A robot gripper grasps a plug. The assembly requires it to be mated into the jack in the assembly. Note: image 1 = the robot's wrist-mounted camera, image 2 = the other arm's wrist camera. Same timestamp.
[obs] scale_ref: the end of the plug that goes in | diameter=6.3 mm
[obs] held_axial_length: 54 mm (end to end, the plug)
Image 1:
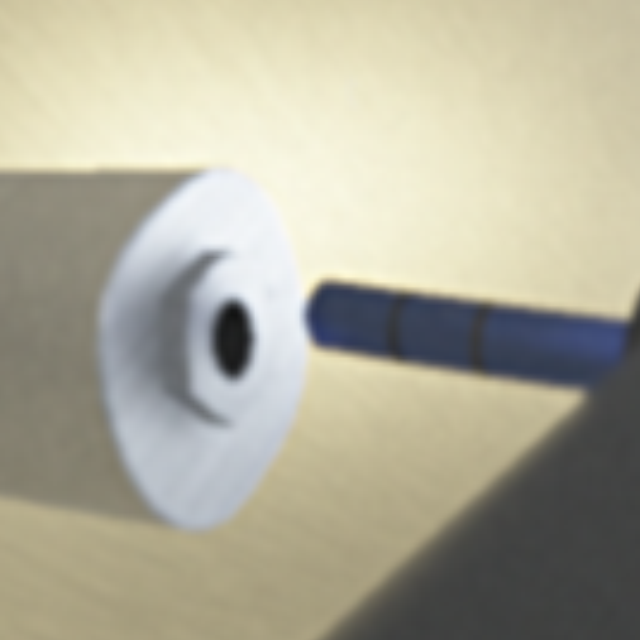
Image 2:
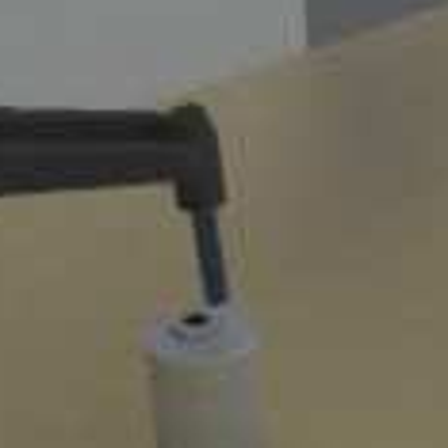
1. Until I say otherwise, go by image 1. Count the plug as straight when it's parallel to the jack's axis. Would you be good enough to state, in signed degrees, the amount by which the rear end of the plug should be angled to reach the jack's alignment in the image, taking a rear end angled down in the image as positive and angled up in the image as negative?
-5°
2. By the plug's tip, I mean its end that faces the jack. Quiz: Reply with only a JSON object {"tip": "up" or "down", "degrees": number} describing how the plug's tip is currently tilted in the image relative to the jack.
{"tip": "up", "degrees": 5}
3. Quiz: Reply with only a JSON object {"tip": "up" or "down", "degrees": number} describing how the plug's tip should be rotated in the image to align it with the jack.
{"tip": "down", "degrees": 5}
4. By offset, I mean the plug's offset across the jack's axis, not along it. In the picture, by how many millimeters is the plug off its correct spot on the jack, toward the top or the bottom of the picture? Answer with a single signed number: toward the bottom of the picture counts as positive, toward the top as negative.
-2.6 mm
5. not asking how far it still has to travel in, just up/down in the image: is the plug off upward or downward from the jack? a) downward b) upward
b
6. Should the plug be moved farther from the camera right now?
No
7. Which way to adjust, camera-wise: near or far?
Near.
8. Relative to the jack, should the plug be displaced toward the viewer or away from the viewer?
Toward the viewer
